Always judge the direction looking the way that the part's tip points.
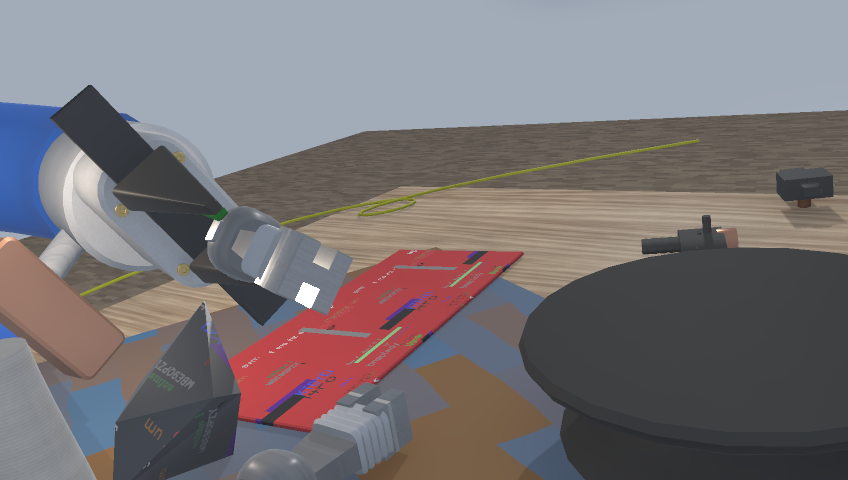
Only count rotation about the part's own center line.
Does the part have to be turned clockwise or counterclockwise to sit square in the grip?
counterclockwise

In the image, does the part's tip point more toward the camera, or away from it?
toward
